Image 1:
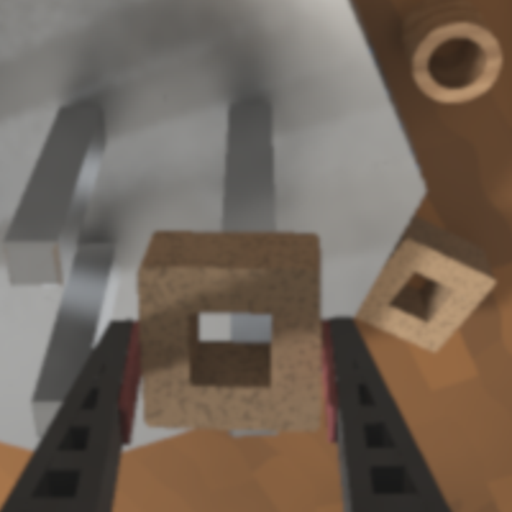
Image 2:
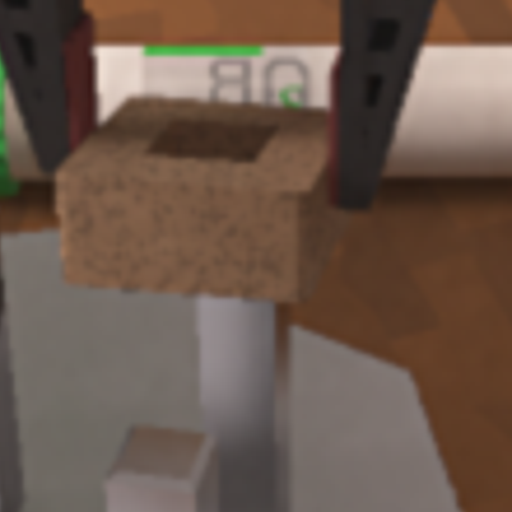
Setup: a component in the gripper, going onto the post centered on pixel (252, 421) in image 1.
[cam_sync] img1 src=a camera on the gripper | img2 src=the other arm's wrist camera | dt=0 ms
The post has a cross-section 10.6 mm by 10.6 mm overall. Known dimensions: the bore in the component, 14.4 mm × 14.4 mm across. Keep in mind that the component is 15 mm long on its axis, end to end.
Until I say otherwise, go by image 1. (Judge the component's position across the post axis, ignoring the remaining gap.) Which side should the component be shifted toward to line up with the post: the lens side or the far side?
the far side
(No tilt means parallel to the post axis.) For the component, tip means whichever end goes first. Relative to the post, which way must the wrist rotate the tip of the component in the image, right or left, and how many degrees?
Left, 3 degrees
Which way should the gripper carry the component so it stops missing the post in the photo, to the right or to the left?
It should carry it to the right.
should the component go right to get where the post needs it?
yes
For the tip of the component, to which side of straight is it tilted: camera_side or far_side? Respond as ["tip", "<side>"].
["tip", "far_side"]
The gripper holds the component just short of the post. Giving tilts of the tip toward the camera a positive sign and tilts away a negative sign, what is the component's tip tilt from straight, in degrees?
-12°
